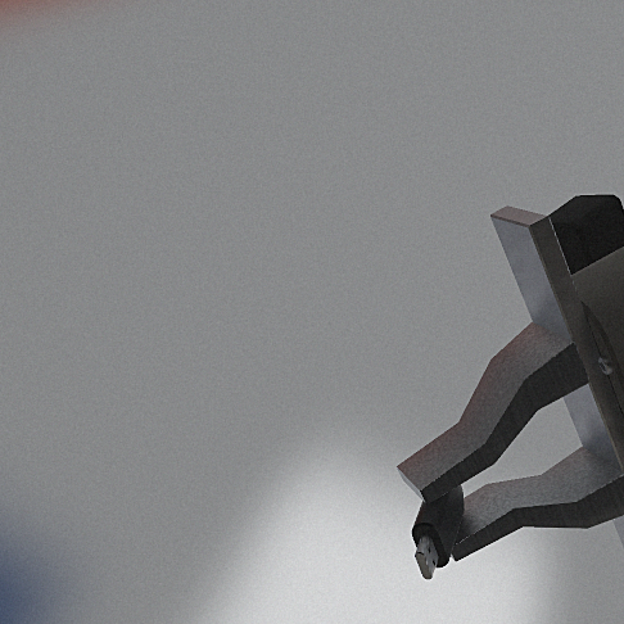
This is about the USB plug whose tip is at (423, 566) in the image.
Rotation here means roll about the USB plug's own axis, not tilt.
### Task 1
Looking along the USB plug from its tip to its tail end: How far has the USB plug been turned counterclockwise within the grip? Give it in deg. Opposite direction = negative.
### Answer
-6
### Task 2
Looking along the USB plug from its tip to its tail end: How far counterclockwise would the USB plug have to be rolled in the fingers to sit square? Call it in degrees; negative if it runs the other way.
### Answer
+6
